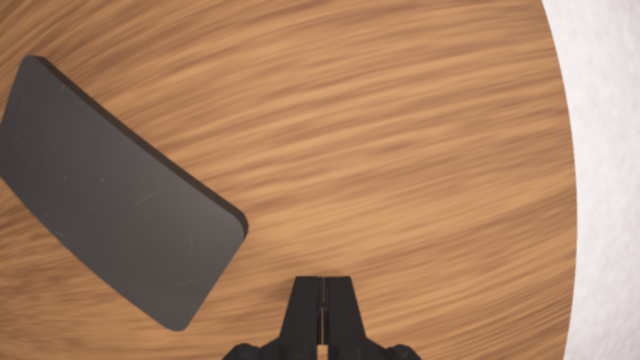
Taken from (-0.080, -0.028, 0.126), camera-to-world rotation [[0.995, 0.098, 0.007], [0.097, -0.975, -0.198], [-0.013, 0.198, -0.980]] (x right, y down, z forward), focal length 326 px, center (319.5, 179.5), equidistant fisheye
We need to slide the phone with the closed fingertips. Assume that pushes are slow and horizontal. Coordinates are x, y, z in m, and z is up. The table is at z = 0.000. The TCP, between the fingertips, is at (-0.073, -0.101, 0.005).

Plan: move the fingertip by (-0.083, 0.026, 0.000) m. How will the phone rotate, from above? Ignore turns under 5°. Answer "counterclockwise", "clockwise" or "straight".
straight

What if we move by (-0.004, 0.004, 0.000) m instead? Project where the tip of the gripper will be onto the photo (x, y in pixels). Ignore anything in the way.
(315, 284)

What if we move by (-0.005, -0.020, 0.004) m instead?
(306, 333)

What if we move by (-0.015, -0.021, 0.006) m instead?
(283, 335)
